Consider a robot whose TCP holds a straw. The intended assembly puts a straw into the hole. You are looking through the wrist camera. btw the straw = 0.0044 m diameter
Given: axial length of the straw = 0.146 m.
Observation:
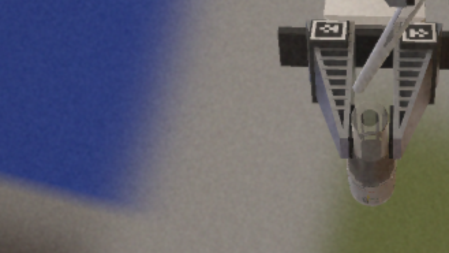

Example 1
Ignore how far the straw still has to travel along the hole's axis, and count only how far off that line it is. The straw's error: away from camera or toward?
Away from the camera.
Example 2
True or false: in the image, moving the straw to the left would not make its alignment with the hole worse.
False
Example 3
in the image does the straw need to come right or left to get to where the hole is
right
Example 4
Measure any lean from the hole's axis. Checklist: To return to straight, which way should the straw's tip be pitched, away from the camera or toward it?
The tip should be pitched 14° toward the camera.
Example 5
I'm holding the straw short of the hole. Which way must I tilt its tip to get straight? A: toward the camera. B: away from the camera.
A
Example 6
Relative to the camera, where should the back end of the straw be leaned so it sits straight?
Away from the camera
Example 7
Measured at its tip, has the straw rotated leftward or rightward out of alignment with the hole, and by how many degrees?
Leftward, 7°
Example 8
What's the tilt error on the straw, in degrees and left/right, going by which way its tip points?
7° left
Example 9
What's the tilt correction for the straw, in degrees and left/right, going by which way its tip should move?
7° right
